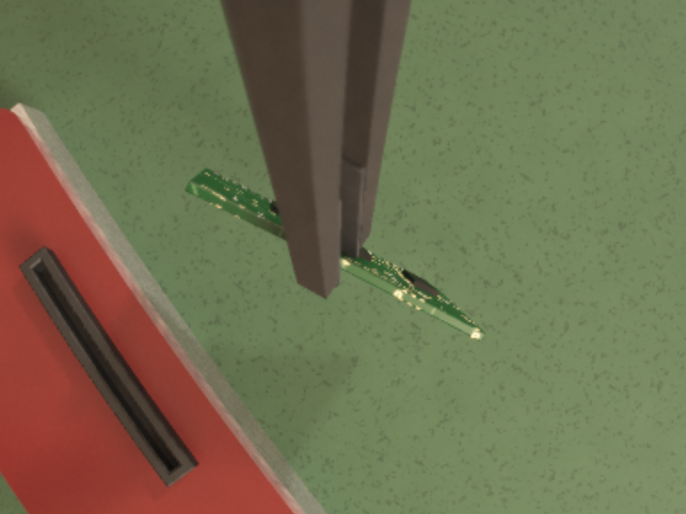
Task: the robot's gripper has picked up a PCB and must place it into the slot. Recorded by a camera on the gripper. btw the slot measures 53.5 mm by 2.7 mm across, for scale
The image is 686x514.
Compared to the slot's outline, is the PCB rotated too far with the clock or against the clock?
against
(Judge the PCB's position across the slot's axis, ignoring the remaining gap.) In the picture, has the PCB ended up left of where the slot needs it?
No
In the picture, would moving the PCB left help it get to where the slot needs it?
Yes
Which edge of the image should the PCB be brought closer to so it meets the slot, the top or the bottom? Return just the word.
bottom
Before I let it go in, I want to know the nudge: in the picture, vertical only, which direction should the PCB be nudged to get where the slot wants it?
Down
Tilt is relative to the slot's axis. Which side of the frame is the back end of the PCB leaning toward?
Right
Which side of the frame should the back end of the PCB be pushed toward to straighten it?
Left
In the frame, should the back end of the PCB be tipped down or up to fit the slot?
up
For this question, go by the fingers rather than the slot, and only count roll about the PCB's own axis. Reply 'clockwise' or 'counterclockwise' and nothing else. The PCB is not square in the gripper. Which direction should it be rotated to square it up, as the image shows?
clockwise
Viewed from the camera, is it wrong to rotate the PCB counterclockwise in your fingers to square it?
Yes
